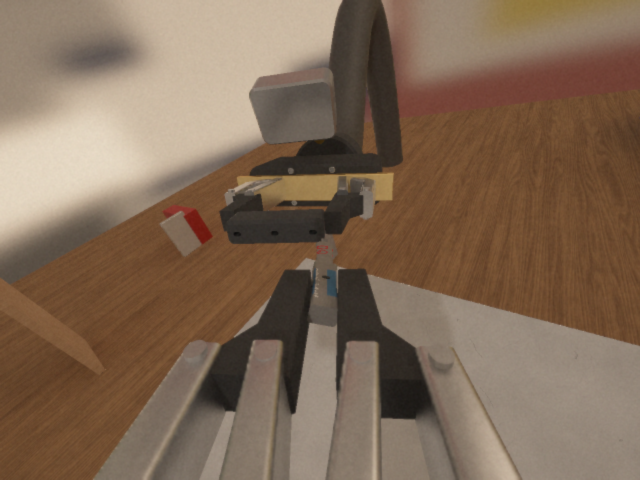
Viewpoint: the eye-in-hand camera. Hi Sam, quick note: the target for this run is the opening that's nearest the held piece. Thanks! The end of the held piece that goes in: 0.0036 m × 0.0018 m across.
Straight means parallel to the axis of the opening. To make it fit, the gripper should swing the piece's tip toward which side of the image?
Right
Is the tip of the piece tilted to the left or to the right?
The tip is tilted to the left.
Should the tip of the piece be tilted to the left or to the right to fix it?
The tip should be tilted to the right.
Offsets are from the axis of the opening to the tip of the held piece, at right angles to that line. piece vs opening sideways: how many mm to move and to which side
6.4 mm, left
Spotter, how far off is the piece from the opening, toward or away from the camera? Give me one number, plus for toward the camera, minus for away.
+1.7 mm
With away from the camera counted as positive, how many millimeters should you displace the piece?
1.7 mm
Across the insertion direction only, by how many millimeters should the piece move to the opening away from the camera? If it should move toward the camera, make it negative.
+1.7 mm
